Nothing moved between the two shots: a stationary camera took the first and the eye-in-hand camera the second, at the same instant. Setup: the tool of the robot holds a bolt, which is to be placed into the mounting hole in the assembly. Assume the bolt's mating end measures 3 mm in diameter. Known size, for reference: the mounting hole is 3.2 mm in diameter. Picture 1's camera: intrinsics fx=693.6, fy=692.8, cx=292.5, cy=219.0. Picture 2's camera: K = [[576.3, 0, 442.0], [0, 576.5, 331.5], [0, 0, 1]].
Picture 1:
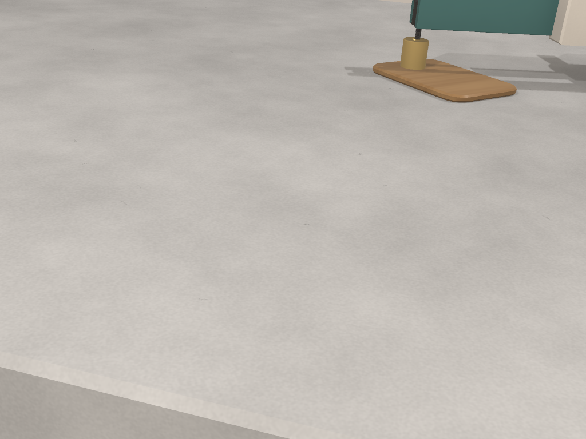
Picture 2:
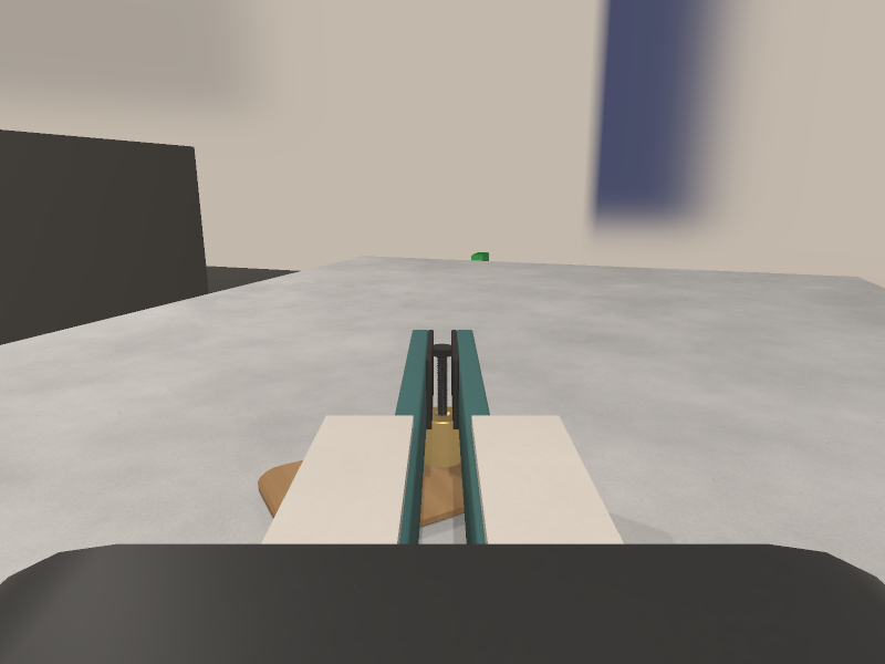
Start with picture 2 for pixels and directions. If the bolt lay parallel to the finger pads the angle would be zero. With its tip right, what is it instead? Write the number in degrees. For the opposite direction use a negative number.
0

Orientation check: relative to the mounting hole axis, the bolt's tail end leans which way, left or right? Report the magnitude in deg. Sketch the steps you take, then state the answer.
Tip at (442, 414)
20 mm back along its center line: (442, 347)
If it were straight, that would be at (442, 347)
The difference has a component of 0.0 px left
At about 3.56 px/mm, that's 0.0 / 3.56 = 0.0 mm
Its tail end leans asin(0.0 / 20) = 0° that way
So: 0 deg

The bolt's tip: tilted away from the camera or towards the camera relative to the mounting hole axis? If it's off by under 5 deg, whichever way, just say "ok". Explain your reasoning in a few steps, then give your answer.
If it were straight, the bolt would be seen about 68° from end-on
It's seen about 68° from end-on
Its tail end leans 68 - 68 = 0°
So: ok
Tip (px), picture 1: (417, 39)
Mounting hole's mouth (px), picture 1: (416, 39)
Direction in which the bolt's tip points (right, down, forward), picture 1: [-0.06, 0.90, 0.44]
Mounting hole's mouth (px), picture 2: (442, 413)
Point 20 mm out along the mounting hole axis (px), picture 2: (442, 347)
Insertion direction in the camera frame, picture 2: [0.00, 0.97, 0.24]
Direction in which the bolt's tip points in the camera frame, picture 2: [0.00, 0.97, 0.24]
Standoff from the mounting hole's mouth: 0.2 mm
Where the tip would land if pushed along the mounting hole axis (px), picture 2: (442, 414)
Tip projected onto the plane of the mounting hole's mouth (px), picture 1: (417, 39)

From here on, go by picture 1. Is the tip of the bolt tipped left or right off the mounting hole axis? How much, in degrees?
0 deg
